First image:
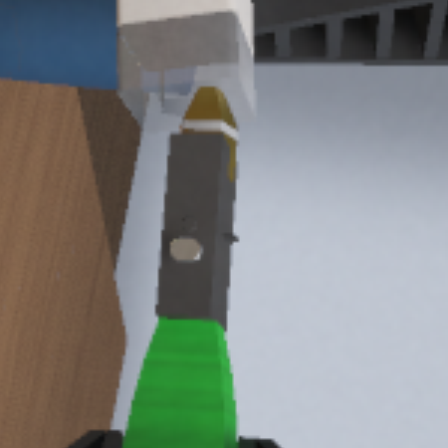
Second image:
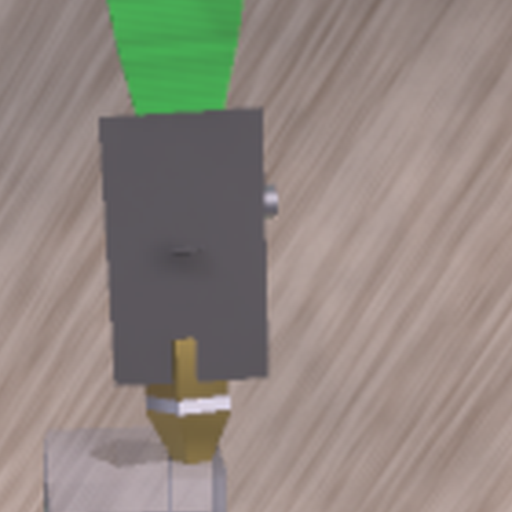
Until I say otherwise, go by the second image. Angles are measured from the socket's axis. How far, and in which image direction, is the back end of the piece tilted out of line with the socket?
2° to the left
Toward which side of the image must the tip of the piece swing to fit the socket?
Left
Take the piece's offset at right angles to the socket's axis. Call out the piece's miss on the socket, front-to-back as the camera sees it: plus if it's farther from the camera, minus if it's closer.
-2.7 mm
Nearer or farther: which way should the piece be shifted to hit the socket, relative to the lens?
Farther
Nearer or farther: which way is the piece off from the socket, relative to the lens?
Nearer
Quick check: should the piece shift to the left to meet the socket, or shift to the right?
It should shift to the left.
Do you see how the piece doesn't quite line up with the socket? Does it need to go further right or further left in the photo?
It needs to go further left.
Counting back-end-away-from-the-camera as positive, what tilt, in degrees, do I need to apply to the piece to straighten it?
-6 degrees
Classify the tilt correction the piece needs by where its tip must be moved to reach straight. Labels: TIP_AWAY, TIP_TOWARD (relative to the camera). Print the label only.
TIP_AWAY
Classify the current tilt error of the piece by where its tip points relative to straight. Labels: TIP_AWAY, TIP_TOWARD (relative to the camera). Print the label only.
TIP_TOWARD
